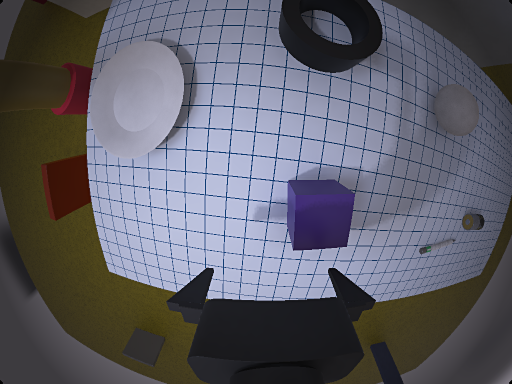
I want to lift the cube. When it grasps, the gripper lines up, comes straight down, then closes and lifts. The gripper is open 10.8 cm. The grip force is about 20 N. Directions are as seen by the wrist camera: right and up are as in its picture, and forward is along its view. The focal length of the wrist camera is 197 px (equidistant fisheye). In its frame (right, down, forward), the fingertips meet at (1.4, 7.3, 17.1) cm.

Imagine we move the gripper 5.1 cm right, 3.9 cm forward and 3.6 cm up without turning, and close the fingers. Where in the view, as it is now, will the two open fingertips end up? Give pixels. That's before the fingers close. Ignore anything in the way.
(266, 225) and (357, 224)

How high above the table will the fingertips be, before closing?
3.1 cm

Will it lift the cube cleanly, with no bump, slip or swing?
Yes.

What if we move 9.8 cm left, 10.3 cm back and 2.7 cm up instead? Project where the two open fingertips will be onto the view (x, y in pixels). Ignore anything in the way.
(45, 261) and (181, 307)

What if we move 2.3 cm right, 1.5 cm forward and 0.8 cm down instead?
(239, 272) and (342, 269)
